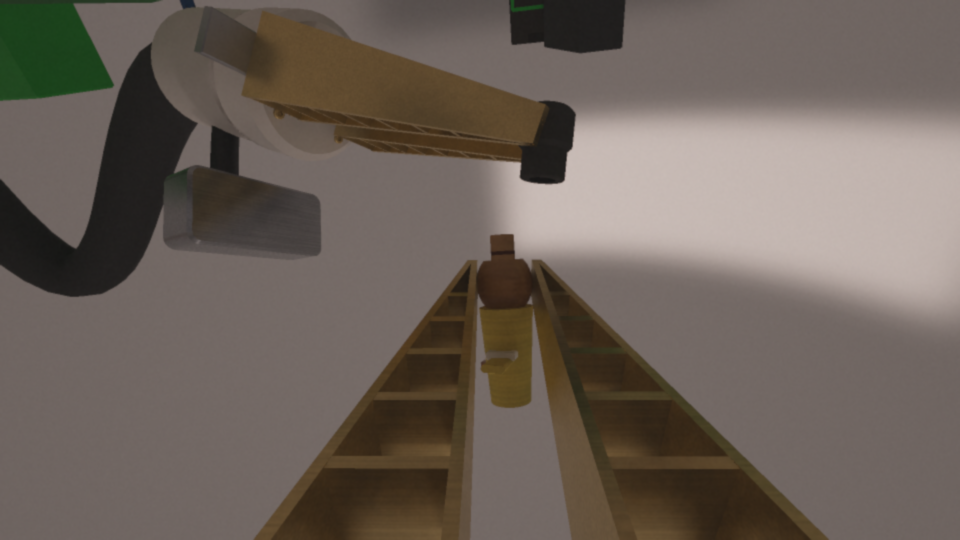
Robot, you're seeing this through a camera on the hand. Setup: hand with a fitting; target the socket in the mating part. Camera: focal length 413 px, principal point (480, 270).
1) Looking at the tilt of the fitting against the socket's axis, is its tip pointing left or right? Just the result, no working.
left
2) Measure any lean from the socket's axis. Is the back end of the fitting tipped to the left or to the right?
right
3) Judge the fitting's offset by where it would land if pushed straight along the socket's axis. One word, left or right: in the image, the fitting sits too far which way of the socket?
left
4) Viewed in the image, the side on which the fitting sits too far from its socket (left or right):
Left
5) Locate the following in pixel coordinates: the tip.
(501, 234)
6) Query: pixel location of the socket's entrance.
(541, 180)
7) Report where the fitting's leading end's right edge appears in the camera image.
(513, 234)
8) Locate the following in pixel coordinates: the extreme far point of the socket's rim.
(541, 182)
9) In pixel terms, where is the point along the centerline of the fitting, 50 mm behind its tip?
(509, 378)
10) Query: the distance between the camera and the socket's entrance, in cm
14.6 cm
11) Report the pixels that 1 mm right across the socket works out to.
3.0
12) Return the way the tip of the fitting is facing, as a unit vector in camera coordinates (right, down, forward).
[-0.06, -1.00, -0.03]
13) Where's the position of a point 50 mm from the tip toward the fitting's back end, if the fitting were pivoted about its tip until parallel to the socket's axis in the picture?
(488, 378)
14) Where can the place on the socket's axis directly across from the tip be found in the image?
(536, 237)
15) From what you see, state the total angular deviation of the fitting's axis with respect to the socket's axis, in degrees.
9°
